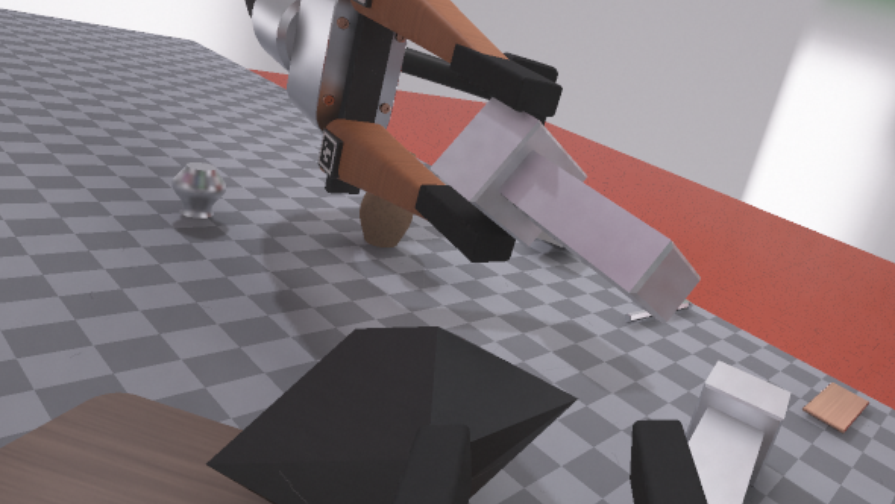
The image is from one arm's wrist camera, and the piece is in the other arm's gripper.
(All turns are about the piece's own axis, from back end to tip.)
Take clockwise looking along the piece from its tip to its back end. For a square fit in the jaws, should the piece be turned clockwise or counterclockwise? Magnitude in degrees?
counterclockwise, 31°

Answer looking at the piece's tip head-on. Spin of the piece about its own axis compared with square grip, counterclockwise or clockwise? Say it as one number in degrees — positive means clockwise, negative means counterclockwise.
31
